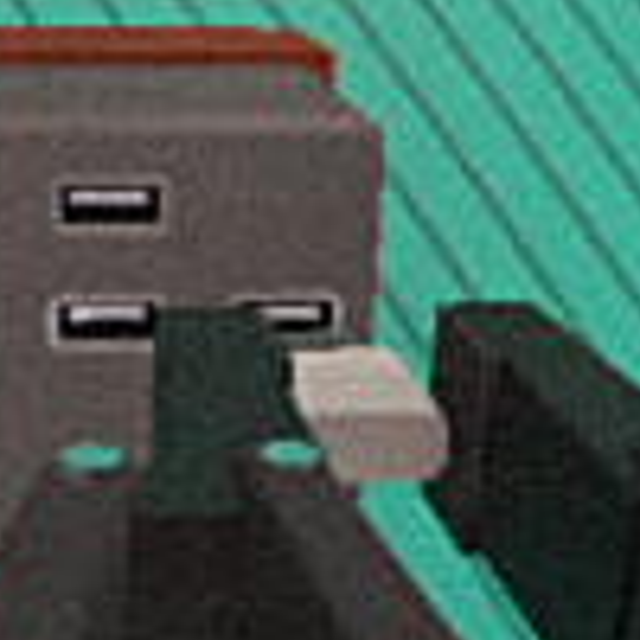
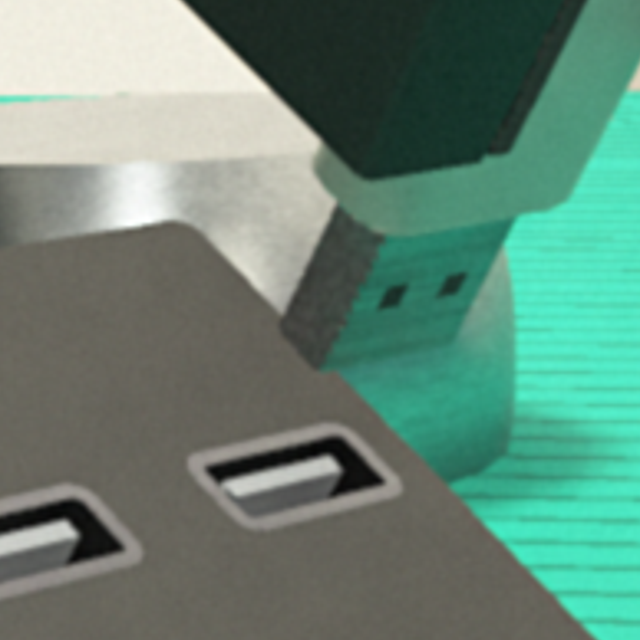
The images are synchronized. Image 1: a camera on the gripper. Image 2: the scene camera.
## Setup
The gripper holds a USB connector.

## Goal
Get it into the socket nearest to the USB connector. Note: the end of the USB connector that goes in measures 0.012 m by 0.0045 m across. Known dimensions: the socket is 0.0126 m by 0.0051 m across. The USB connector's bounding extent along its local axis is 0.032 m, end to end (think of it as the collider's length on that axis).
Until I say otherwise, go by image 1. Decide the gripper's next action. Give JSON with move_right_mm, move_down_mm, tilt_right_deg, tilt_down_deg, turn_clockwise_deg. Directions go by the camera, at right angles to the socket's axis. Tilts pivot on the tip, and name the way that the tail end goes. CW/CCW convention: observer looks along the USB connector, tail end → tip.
{"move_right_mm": 0.0, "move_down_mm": 0.0, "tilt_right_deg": 0, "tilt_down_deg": 0, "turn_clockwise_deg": 0}
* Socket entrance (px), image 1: [284, 320]
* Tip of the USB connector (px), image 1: [301, 348]
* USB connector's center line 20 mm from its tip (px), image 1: [337, 405]
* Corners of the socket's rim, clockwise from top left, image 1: [236, 301], [333, 300], [330, 338], [235, 339]
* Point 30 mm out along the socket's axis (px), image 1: [334, 401]
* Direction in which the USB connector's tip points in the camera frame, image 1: [0.00, -0.20, 0.98]
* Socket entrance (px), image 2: [296, 475]
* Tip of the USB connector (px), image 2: [364, 339]
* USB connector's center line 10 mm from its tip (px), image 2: [427, 211]
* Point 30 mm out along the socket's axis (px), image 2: [484, 96]
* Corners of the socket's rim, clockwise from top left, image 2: [199, 466], [340, 433], [389, 484], [249, 520]
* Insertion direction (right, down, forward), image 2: [-0.39, 0.71, 0.59]
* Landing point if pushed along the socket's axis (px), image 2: [296, 475]
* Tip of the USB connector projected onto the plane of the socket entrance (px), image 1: [284, 320]
